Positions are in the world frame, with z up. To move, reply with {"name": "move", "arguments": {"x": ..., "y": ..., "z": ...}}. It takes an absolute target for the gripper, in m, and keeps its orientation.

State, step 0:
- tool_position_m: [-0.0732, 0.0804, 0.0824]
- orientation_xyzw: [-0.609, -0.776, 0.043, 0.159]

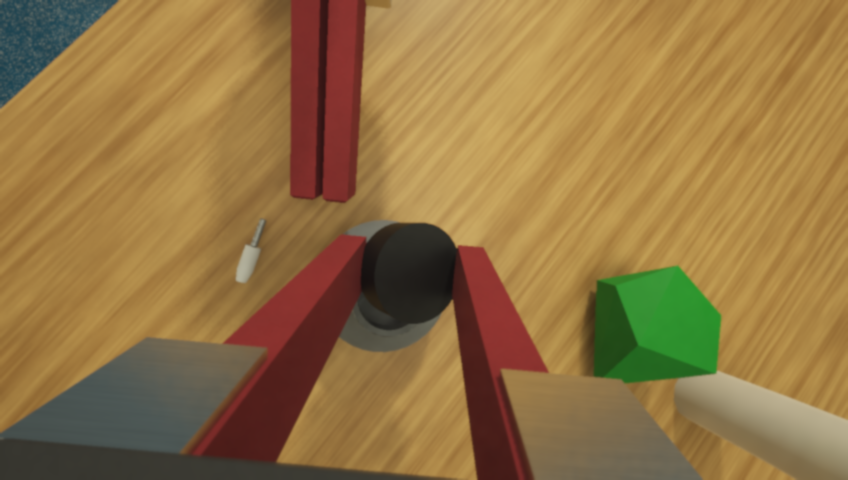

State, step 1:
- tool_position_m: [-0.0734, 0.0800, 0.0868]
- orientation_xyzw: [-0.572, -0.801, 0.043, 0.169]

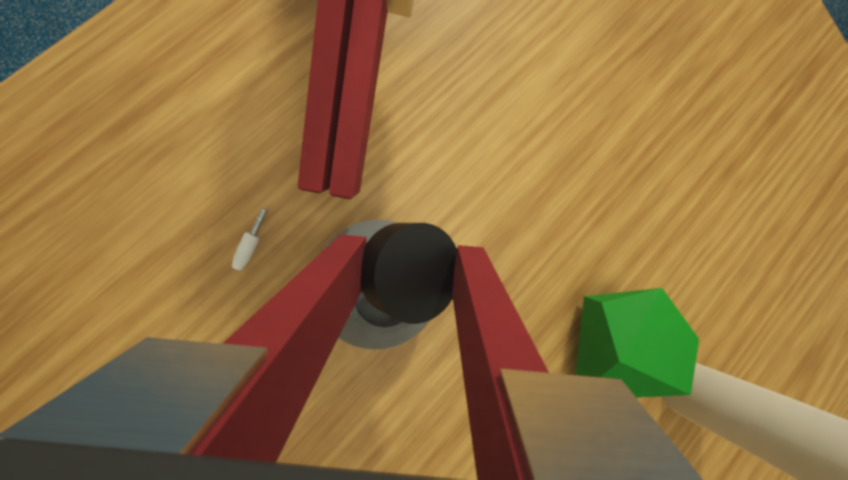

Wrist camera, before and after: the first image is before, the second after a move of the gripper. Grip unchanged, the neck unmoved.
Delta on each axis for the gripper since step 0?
[-0.0002, -0.0004, 0.0044]

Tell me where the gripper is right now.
[-0.0734, 0.0800, 0.0868]
